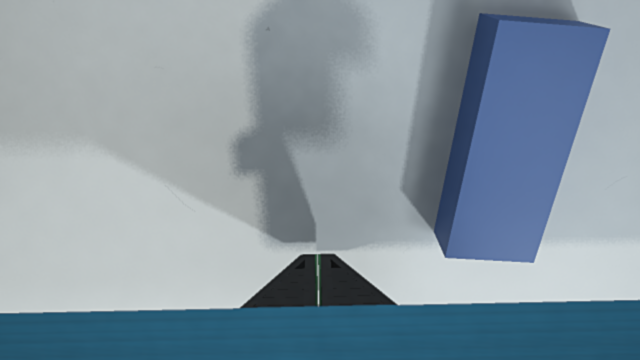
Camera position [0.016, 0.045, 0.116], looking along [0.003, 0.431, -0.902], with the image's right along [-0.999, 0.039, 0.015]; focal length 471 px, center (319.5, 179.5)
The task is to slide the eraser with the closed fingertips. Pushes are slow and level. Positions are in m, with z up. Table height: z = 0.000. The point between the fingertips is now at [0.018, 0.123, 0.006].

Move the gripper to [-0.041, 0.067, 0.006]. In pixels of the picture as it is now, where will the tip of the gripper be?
[564, 51]

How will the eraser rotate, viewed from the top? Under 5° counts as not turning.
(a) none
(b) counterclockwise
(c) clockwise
c
